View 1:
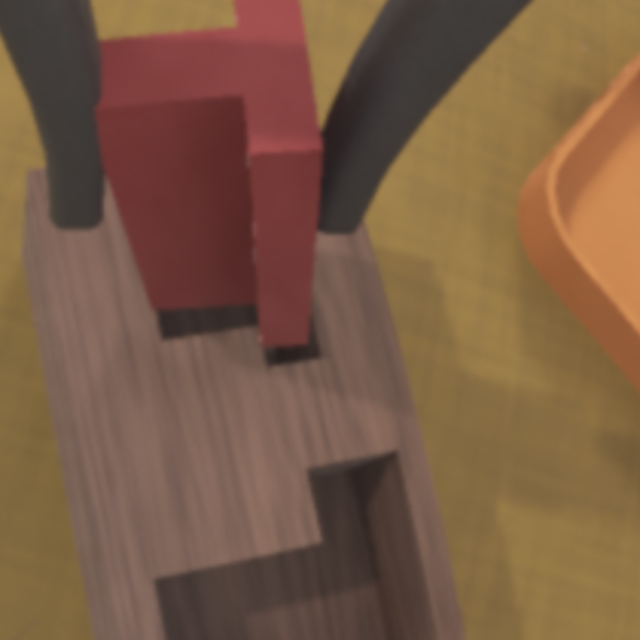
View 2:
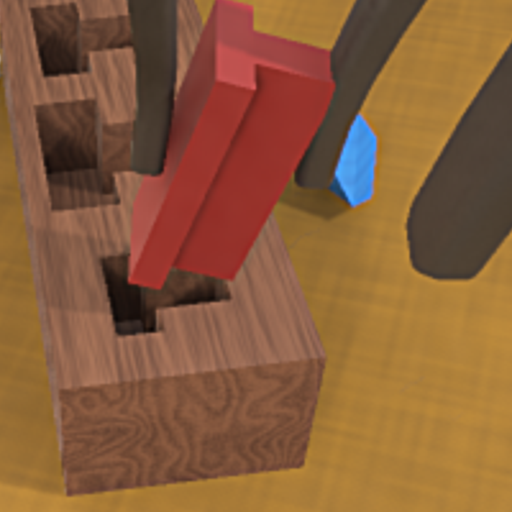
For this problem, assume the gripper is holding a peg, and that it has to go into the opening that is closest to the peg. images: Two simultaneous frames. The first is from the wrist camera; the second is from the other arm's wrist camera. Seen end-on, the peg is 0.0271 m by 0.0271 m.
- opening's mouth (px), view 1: (232, 293)
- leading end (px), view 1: (225, 278)
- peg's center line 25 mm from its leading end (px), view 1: (216, 209)
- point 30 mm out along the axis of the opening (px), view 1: (277, 232)
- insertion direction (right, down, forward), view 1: [-0.11, 0.22, 0.97]
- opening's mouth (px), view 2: (165, 287)
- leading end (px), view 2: (182, 253)
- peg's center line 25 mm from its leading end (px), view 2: (216, 181)
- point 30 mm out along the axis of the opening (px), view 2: (169, 193)
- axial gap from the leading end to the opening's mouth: 10 mm
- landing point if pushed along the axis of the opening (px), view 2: (180, 284)
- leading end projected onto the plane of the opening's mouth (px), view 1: (212, 296)
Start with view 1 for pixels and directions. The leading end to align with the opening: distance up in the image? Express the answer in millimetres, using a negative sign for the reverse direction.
1
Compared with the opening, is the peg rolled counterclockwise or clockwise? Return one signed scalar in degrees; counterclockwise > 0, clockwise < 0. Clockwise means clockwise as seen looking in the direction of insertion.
-11
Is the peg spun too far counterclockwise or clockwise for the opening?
Clockwise
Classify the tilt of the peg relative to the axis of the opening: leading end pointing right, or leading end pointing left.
right
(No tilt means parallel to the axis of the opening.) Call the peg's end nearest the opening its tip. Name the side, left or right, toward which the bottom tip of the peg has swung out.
right
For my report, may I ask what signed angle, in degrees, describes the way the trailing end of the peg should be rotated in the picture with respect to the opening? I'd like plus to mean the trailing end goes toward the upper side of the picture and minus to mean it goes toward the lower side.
-5°
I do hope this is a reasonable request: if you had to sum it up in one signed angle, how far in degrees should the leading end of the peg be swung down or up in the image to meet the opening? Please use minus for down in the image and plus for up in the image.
+5°
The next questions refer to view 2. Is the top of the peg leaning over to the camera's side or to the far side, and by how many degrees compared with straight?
To the camera's side, 5 degrees.
